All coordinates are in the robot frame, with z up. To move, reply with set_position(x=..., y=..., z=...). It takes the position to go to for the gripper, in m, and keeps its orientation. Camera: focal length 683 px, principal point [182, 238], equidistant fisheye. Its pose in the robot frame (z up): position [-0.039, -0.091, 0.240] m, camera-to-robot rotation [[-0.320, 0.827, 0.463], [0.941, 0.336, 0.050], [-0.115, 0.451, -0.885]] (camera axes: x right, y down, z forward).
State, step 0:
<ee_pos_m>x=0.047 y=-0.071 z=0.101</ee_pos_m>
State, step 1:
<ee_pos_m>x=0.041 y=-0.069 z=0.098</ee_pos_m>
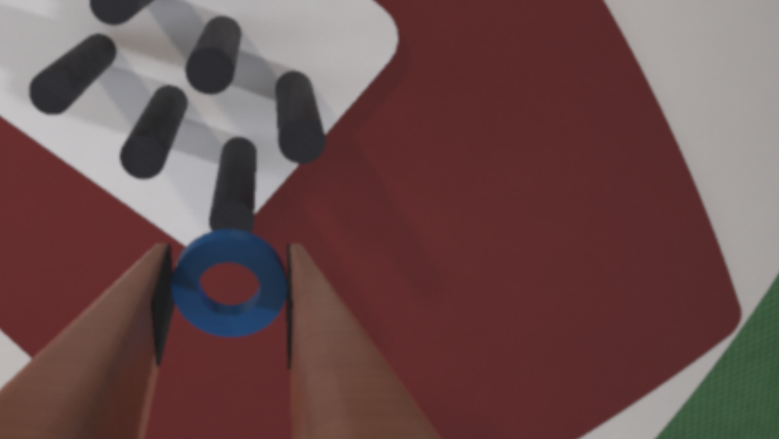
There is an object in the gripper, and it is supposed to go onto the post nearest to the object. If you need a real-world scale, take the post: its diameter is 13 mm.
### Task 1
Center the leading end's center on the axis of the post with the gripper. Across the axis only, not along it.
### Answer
set_position(x=0.041, y=-0.070, z=0.098)

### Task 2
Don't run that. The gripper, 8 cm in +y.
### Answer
set_position(x=0.041, y=0.011, z=0.098)

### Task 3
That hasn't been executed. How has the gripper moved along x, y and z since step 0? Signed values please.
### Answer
x=-0.006 y=0.002 z=-0.003
